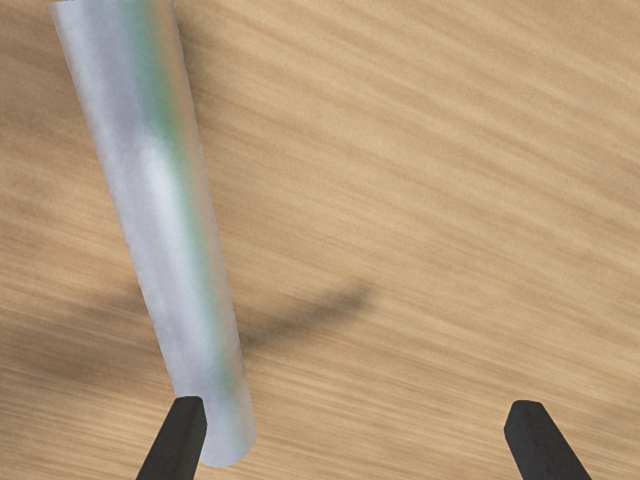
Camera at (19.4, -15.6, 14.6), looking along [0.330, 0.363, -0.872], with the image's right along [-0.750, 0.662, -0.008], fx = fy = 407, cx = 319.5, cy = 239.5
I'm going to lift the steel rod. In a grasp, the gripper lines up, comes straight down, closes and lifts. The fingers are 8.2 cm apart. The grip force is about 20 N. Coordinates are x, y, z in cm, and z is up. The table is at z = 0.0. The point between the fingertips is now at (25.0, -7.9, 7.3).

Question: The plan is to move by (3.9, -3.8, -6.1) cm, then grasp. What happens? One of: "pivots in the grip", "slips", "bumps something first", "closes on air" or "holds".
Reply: holds

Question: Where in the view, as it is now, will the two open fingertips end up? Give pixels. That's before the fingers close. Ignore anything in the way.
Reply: (105, 276) and (310, 278)

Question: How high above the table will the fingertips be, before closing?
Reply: 1.3 cm

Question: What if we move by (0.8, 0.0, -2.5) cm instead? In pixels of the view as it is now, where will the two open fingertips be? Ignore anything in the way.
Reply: (208, 358) and (456, 361)

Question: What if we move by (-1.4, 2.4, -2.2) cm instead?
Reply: (306, 374) and (557, 377)

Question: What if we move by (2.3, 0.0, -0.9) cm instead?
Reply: (162, 420) and (428, 424)

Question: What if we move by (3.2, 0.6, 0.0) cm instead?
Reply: (151, 468) and (422, 471)
